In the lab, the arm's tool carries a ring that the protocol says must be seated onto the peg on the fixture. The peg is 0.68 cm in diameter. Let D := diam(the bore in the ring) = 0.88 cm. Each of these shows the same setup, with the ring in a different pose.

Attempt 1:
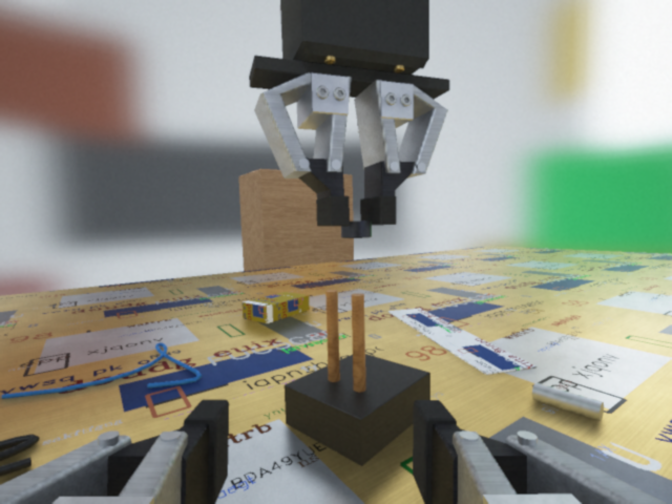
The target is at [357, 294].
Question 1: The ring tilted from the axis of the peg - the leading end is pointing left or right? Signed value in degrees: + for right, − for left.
0

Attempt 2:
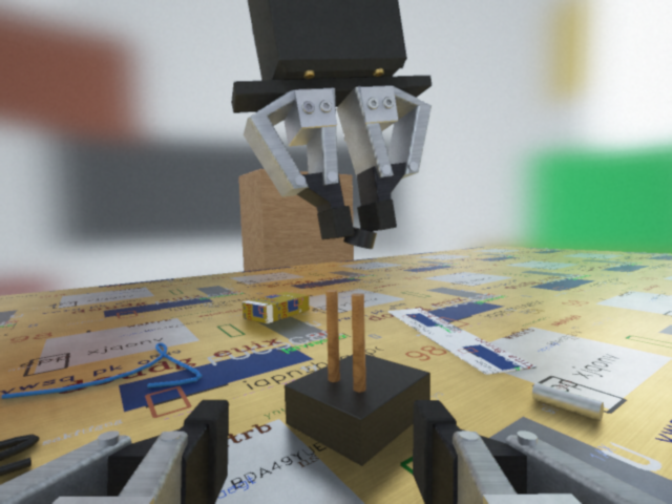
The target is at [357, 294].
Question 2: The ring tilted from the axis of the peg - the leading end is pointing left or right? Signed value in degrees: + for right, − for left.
-15

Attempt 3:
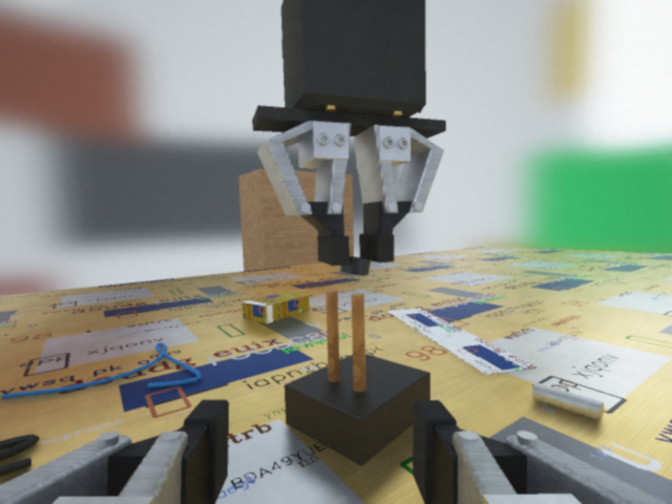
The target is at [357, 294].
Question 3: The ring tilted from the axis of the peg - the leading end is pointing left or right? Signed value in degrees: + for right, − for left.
-9

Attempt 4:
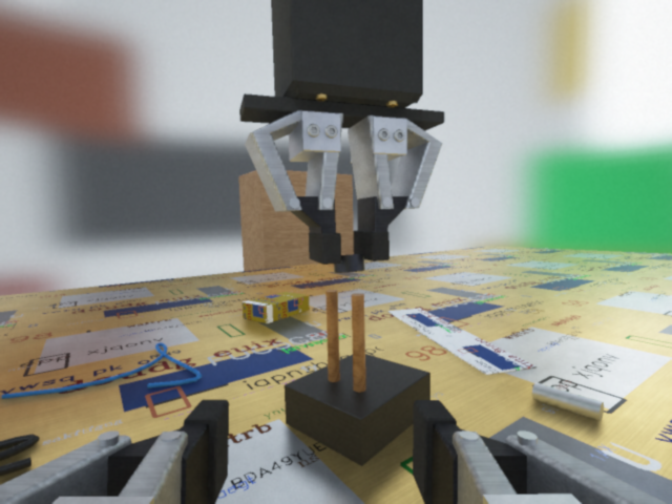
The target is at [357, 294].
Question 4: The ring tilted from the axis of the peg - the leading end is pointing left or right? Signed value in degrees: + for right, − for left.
3

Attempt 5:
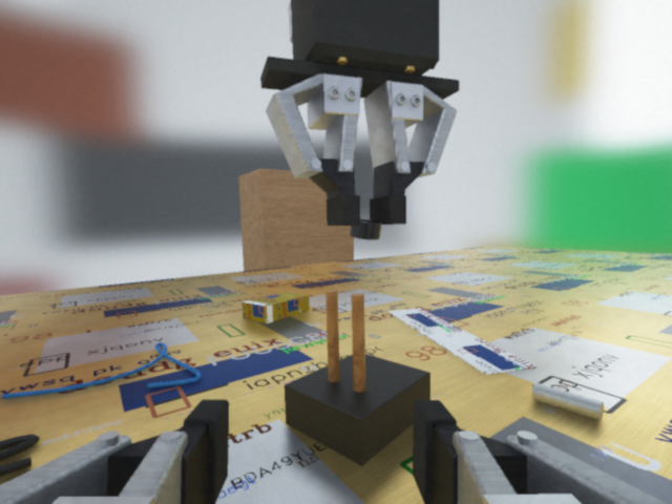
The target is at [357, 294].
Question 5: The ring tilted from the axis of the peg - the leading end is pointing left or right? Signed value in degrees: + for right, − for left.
-8

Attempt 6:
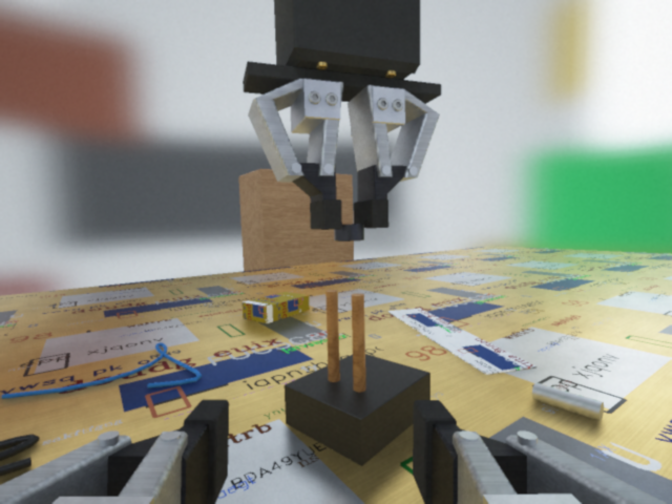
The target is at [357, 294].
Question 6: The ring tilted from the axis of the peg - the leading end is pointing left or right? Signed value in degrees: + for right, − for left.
0

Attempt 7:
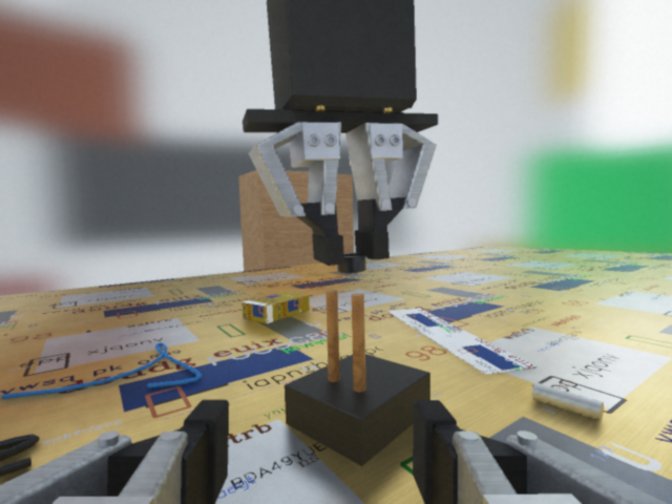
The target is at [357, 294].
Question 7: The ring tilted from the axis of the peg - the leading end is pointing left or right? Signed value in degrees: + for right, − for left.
2

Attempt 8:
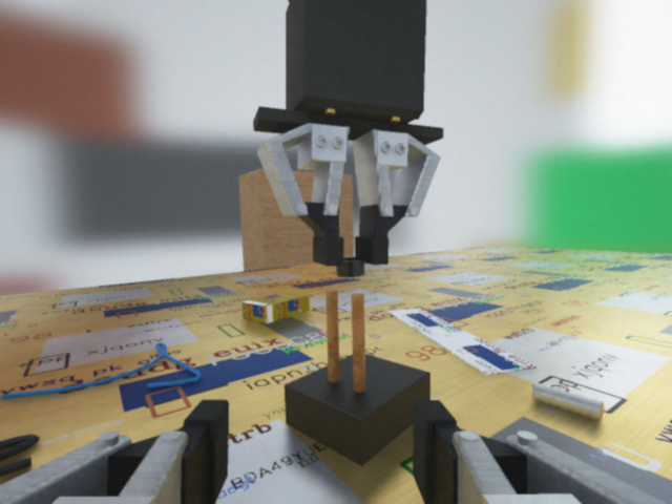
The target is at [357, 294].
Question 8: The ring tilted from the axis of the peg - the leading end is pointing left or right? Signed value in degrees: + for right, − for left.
1
